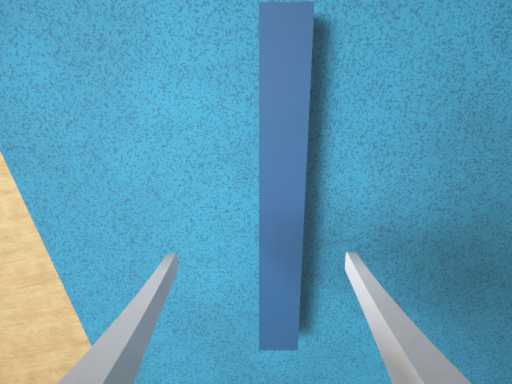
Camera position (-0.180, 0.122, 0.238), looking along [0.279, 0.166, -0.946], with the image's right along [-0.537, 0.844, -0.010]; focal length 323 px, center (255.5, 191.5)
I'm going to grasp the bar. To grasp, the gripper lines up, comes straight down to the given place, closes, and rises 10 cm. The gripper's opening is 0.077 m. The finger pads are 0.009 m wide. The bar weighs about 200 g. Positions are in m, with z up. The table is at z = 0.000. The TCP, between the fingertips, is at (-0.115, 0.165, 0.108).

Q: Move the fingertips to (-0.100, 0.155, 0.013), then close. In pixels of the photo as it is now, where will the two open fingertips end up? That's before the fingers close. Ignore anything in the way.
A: (187, 203) and (290, 202)

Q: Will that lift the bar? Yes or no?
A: No
